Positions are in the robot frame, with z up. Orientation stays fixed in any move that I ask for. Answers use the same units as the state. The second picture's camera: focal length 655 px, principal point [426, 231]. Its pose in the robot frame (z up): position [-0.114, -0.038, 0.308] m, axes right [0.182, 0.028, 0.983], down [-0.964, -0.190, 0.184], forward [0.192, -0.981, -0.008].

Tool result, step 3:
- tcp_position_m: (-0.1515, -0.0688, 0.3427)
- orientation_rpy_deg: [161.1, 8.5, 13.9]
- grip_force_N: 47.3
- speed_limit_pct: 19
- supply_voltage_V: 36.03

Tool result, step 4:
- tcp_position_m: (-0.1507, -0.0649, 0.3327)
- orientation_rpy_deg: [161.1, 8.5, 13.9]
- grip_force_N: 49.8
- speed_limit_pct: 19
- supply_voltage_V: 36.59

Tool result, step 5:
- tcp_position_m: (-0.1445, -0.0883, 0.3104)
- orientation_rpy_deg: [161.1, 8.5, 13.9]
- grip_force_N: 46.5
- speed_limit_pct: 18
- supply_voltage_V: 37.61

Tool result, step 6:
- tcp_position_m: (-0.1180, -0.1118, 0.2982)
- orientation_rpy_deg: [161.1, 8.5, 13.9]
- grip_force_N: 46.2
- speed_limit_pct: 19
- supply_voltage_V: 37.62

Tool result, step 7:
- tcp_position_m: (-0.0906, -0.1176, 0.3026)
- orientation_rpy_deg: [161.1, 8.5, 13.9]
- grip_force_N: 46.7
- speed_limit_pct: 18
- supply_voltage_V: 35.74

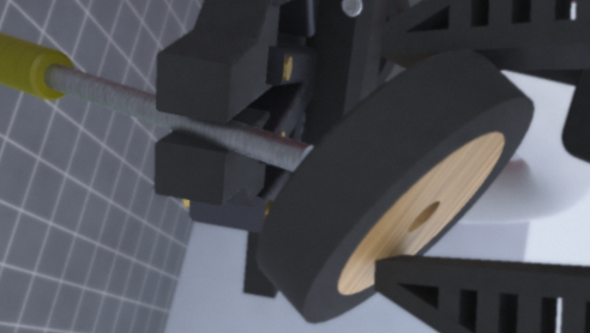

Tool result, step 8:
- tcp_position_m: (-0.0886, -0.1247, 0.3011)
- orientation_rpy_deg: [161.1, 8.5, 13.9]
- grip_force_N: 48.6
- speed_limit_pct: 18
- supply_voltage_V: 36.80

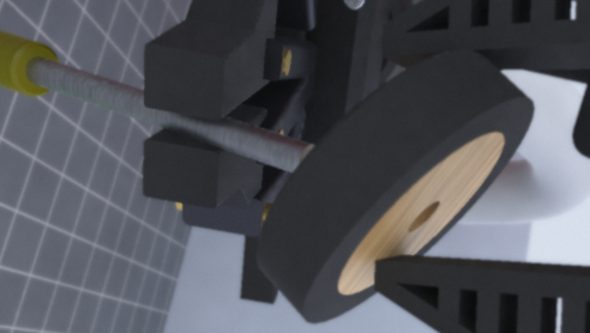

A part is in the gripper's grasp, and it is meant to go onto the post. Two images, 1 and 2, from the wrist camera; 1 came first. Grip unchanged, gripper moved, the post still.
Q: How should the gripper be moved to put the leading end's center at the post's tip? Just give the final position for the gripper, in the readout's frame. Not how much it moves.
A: (-0.0882, -0.1290, 0.2910)
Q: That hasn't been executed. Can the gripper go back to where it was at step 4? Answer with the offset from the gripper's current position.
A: (-0.0621, 0.0598, 0.0316)
